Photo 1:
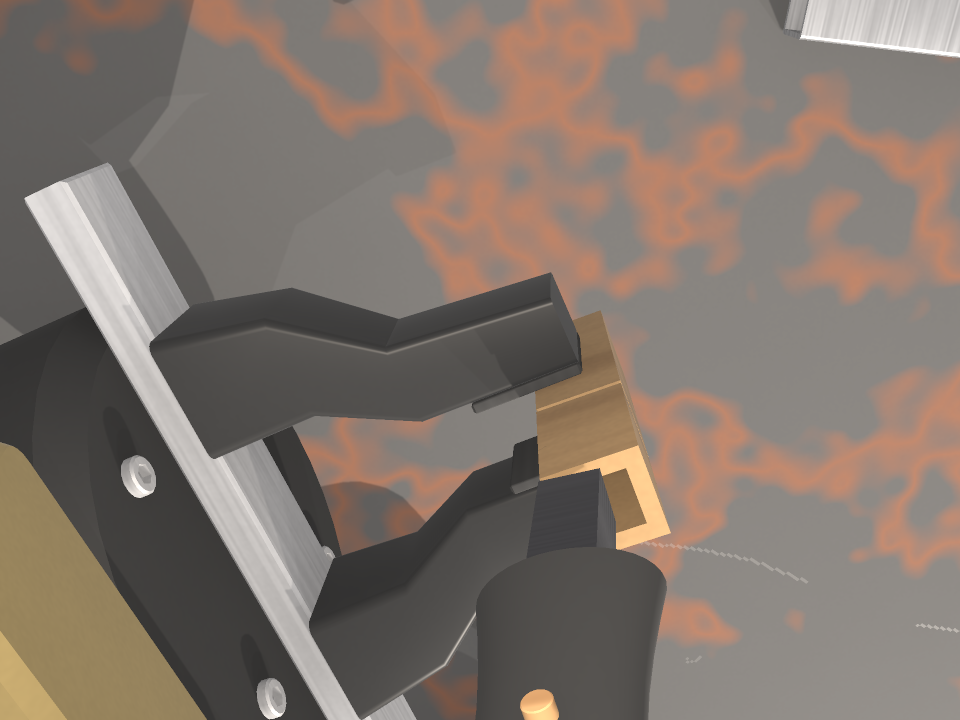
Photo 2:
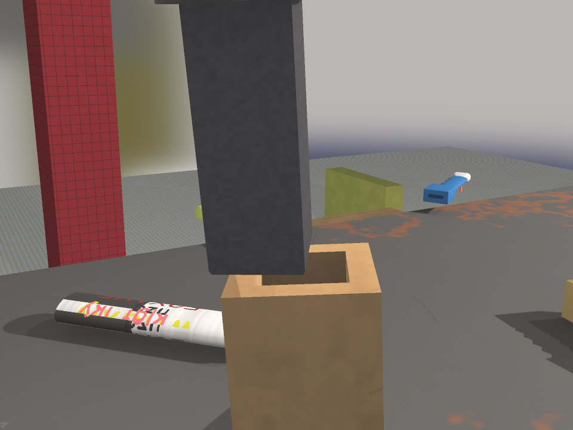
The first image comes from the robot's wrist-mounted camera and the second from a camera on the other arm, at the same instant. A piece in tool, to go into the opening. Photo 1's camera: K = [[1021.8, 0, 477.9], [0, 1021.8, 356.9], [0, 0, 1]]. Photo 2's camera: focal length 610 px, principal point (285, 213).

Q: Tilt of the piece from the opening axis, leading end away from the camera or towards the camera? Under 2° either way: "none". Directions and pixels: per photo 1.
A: none
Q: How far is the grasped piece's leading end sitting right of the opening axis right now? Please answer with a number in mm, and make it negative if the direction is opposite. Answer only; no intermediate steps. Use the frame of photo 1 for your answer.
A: -2.7
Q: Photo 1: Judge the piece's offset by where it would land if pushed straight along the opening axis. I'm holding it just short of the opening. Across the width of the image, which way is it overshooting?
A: To the left.
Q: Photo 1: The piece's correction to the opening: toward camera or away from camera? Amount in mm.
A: Away from camera, 2.0 mm.
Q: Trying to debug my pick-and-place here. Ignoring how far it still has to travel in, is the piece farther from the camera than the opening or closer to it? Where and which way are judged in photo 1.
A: Closer
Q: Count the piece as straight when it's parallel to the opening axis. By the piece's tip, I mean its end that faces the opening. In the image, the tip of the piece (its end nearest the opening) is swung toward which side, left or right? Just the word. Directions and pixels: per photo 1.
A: right
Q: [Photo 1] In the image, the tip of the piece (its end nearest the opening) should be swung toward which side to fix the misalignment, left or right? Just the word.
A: left
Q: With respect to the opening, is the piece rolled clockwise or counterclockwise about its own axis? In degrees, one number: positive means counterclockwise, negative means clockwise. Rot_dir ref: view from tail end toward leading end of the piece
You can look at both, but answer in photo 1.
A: -4.1
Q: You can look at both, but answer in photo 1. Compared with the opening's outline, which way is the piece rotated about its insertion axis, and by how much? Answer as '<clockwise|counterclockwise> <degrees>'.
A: clockwise 4.1
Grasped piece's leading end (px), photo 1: (577, 500)
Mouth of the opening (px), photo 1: (605, 506)
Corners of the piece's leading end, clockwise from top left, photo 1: (538, 479), (599, 466), (616, 520), (555, 533)
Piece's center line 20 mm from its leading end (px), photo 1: (567, 622)
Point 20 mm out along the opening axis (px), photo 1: (625, 618)
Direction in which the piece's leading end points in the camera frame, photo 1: [0.13, -0.36, 0.92]
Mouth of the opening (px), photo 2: (302, 267)
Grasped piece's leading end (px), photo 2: (263, 255)
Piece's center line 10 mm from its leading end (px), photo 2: (252, 109)
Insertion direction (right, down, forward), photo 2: [0.06, 0.96, 0.26]
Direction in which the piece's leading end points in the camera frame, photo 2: [0.06, 0.93, 0.36]
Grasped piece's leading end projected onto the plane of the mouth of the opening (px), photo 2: (265, 279)
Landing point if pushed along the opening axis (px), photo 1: (576, 492)
